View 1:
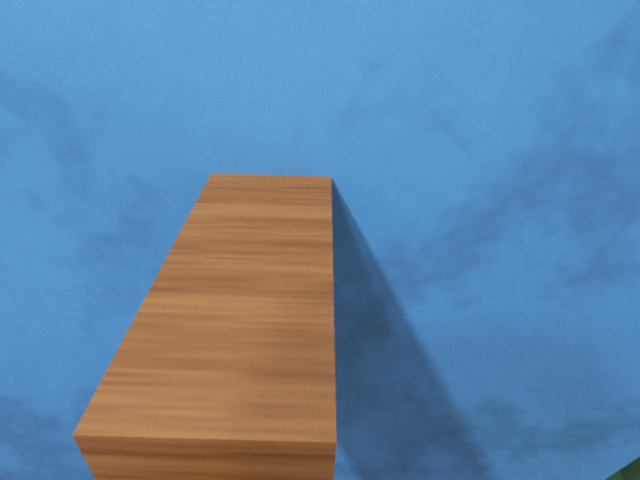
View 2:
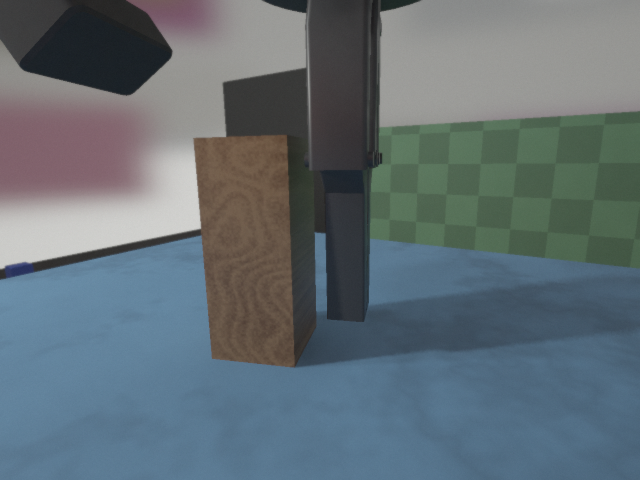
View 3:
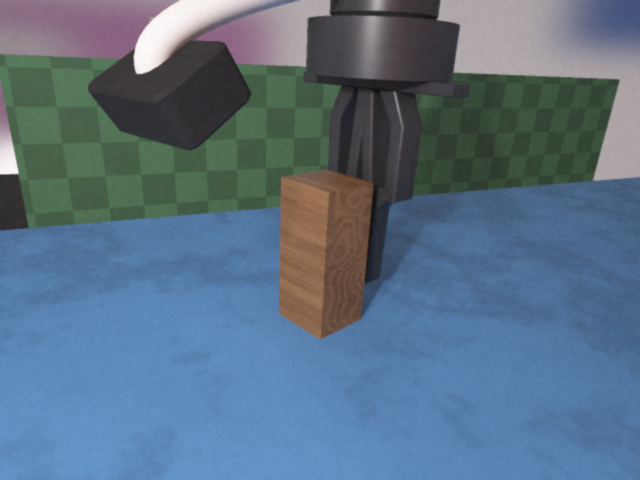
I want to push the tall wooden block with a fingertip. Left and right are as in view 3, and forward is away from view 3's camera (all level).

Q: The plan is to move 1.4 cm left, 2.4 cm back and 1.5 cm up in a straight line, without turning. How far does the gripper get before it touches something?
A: About 0.9 cm
